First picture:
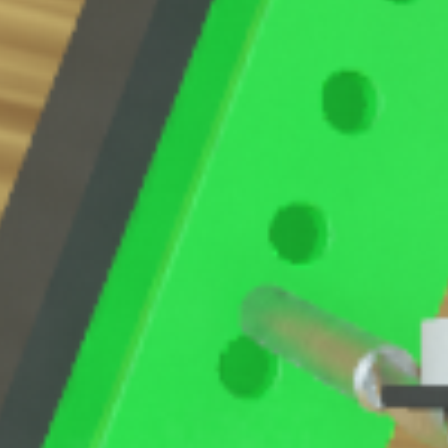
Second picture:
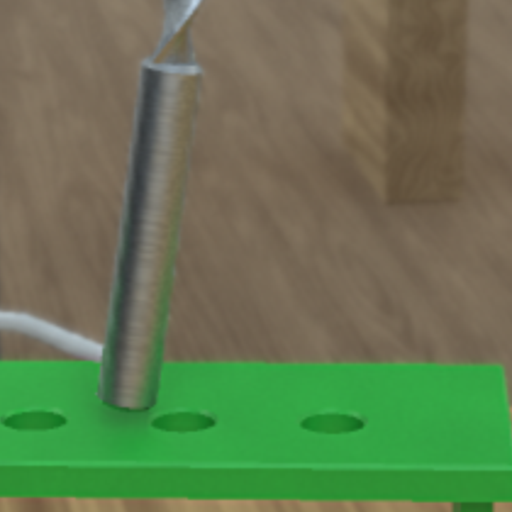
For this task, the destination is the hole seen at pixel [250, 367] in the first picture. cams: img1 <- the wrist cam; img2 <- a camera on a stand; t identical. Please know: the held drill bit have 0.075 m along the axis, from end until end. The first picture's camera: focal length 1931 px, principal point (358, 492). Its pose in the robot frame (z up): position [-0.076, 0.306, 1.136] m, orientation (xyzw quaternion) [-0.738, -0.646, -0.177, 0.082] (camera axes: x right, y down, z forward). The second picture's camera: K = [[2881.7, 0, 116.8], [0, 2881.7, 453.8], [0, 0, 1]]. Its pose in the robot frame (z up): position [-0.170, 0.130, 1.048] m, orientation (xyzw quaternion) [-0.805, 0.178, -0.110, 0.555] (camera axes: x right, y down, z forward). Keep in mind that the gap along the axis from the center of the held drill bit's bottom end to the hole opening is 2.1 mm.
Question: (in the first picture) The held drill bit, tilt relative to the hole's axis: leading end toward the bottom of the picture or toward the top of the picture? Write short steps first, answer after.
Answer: Leading end at (265, 312)
30 mm back along its center line: (373, 373)
If it were straight, that would be at (378, 320)
The difference has a component of 53.2 px toward the bottom of the picture
At about 11.73 px/mm, that's 53.2 / 11.73 = 4.5 mm
Its tail end leans asin(4.5 / 30) = 9° that way, so its leading end points toward the top of the picture
Answer: up
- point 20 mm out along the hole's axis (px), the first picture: (320, 377)
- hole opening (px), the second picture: (183, 419)
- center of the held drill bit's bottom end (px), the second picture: (126, 403)
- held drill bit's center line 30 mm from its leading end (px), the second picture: (167, 99)
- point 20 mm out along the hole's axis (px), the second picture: (180, 220)
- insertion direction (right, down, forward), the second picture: [0.02, 0.93, 0.36]
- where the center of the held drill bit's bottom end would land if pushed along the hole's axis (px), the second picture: (126, 423)
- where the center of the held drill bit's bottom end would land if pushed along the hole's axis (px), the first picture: (258, 312)

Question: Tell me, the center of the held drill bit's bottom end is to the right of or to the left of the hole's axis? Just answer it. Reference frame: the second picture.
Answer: left

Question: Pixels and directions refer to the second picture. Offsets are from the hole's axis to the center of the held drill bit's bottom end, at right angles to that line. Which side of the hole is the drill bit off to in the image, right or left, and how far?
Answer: Left, 5.5 mm
